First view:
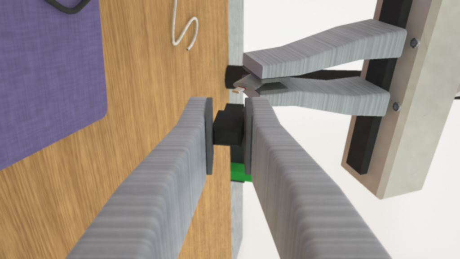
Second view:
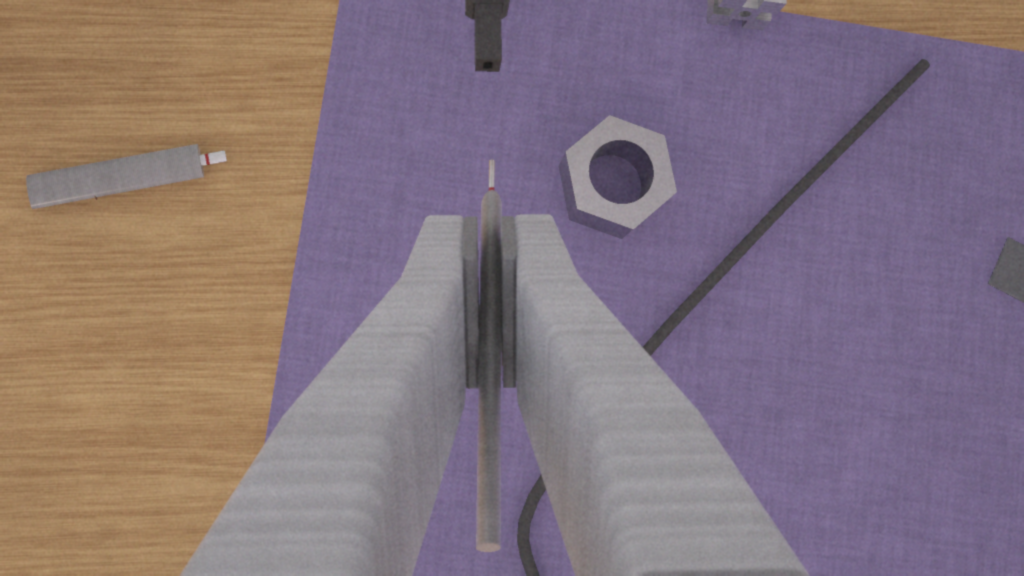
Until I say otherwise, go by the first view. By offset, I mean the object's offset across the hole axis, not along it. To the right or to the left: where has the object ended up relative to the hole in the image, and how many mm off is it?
To the left, 2.0 mm

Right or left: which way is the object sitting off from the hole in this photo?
left

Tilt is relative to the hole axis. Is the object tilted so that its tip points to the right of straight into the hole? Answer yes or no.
no

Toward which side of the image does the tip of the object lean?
Left
